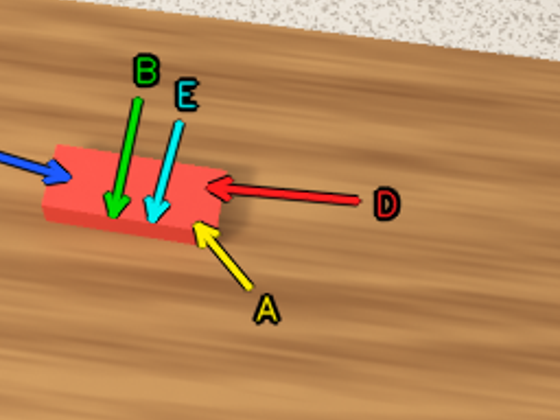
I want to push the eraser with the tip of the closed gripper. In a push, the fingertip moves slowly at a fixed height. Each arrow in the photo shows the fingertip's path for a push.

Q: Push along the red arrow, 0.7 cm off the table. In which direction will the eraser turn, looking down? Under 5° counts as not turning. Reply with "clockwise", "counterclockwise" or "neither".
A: neither
